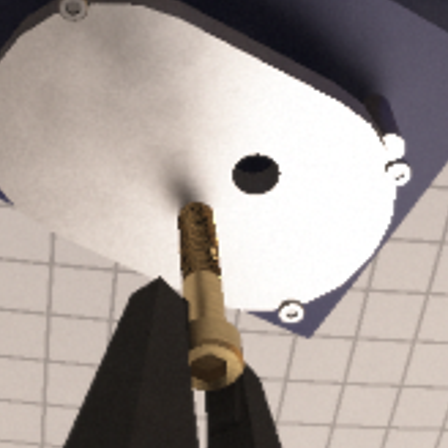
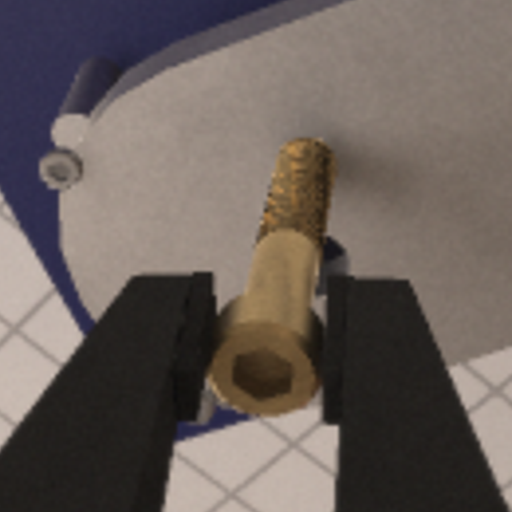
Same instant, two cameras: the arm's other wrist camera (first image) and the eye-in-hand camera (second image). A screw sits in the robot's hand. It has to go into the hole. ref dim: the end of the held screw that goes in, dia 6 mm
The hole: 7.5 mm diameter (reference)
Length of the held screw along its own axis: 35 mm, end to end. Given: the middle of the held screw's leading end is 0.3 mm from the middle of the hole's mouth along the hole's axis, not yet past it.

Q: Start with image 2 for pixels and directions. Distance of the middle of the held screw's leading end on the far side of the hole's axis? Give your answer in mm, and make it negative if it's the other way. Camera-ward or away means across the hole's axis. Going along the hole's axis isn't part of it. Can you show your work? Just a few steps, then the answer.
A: Image 2: tip at (307, 162), hole at (313, 265)
Image 1: tip at (196, 216), hole at (256, 174)
Let g be the gap along the axis, d the offset away from image 2's camera, and s the offset to the right in image 2
s ≈ -1.9 mm
In image 2 it looks -9.8 mm out along the axis: 0.52 g + 0.85 d + 0.01 s = -9.8
In image 1 it looks 5.4 mm out along the axis: 0.52 g - 0.33 d - 0.79 s = 5.4
Solving: g = 0.1 mm, d = -11.6 mm
Answer: -11.6
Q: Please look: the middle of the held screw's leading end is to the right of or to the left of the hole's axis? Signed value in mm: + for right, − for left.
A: -1.9
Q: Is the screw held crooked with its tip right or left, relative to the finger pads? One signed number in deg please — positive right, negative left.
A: 3
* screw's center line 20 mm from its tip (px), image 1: (203, 296)
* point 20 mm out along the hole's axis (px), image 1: (265, 249)
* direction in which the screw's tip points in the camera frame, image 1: [-0.04, -0.44, 0.90]
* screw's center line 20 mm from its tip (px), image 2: (284, 272)
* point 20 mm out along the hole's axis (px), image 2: (299, 380)
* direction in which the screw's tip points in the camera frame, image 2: [0.03, -0.42, 0.91]
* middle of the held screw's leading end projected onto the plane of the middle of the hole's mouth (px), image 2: (307, 161)
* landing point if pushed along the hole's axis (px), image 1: (196, 215)
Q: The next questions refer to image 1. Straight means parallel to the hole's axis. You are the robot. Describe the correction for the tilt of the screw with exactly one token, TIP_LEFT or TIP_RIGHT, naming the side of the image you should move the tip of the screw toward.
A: TIP_RIGHT
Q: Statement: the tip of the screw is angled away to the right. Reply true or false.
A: false
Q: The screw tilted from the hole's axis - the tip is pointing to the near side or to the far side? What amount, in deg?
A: 1° to the near side
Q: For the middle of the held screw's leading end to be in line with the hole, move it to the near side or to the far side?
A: near side
